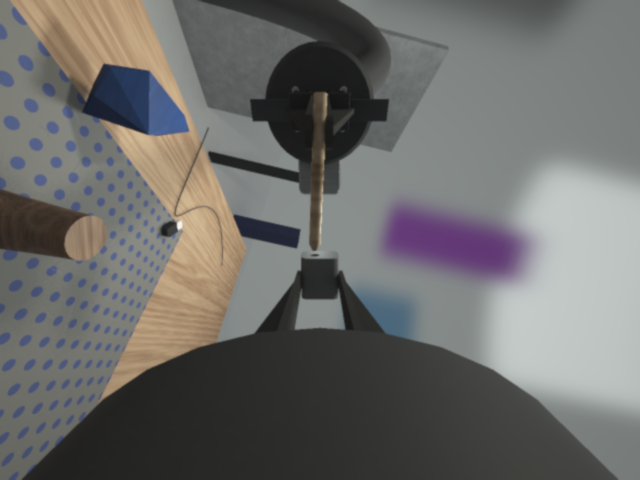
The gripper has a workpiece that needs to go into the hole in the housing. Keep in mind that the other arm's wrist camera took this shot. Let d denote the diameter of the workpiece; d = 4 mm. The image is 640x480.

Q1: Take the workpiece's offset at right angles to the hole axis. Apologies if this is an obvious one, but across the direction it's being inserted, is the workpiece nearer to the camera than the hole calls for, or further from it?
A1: nearer
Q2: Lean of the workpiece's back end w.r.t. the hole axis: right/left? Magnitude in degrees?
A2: 2° right
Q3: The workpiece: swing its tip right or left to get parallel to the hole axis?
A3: Right
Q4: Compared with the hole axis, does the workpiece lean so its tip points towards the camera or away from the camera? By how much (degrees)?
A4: 4° away
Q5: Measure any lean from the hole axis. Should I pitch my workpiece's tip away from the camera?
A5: No.
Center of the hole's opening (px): [314, 255]
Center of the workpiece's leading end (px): [314, 250]
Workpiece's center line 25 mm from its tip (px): [317, 178]
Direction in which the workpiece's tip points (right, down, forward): [-0.04, 0.96, 0.27]
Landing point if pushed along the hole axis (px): [314, 296]
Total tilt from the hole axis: 5°
